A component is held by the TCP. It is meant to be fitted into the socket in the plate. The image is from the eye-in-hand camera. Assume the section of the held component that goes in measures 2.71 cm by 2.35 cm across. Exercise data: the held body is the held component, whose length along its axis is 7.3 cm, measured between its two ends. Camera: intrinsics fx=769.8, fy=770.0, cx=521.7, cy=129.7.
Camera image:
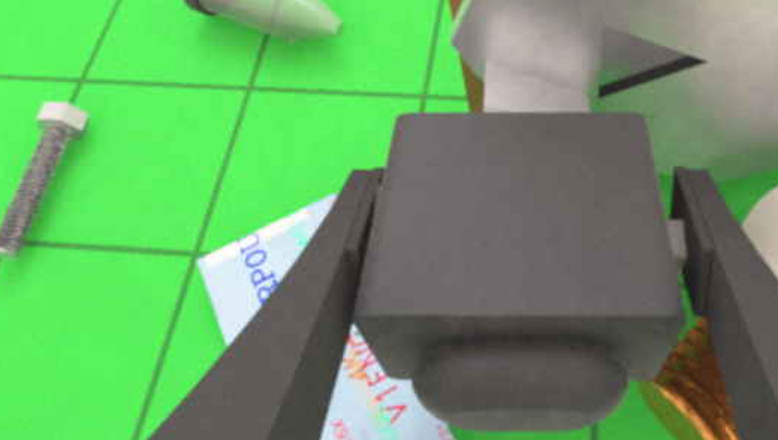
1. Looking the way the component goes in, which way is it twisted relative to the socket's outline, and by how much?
Clockwise, 2.0°
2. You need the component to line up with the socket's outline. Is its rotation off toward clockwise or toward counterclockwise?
It's off toward clockwise.
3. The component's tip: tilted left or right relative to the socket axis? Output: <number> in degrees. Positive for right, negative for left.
0.1
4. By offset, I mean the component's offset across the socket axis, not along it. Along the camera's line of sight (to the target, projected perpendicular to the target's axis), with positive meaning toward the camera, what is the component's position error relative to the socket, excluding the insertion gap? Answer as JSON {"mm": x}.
{"mm": -10}
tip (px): (521, 94)
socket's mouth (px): (636, 63)
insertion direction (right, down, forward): [0.00, -0.85, 0.52]
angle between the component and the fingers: 31.3°
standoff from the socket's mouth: 0 mm
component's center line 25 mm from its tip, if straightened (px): (521, 189)
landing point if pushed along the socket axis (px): (521, 93)
